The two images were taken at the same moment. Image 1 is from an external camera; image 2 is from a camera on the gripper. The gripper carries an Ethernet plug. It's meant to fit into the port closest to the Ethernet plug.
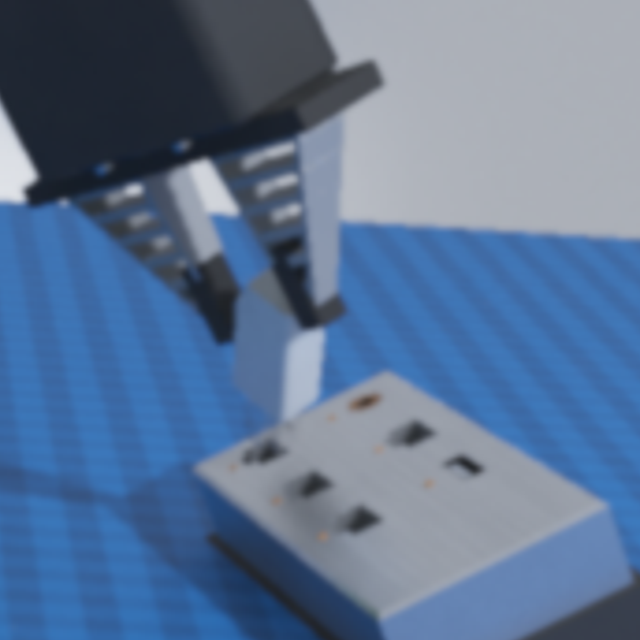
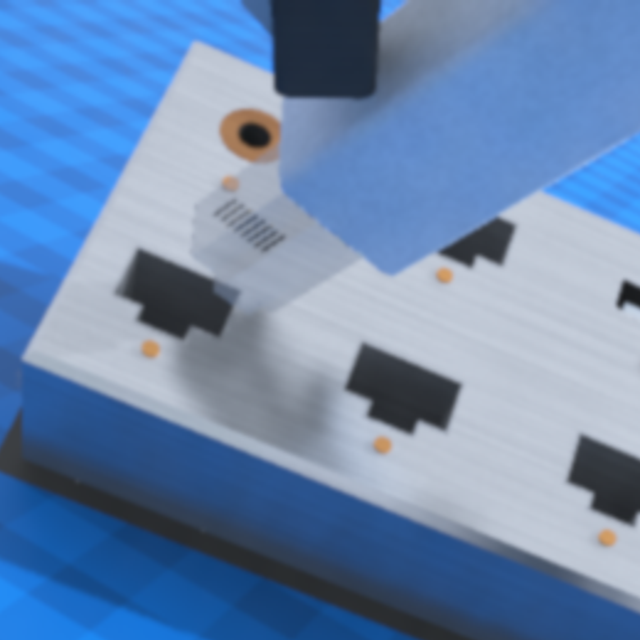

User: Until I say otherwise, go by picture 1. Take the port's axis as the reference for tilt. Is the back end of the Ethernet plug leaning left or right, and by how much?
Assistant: Right, 15°
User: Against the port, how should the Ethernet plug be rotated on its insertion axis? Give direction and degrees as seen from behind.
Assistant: Clockwise 17°
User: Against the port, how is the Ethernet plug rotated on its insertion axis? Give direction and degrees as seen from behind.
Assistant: Anticlockwise 17°
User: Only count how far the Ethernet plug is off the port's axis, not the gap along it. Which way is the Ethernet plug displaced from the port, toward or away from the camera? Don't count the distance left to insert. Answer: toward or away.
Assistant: toward
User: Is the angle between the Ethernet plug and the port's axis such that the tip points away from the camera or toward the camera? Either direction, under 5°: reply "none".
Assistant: Away
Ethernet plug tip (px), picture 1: [271, 431]
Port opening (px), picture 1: [266, 451]
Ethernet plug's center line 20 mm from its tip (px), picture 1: [275, 376]
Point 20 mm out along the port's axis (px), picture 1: [238, 376]
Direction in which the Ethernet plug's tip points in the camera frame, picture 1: [0.10, 0.55, 0.83]
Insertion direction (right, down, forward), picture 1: [0.40, 0.83, 0.40]
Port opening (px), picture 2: [178, 292]
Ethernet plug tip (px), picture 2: [232, 261]
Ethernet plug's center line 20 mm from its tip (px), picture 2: [376, 164]
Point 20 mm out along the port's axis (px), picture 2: [202, 148]
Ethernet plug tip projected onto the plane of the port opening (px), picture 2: [224, 300]
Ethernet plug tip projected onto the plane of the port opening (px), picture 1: [279, 454]
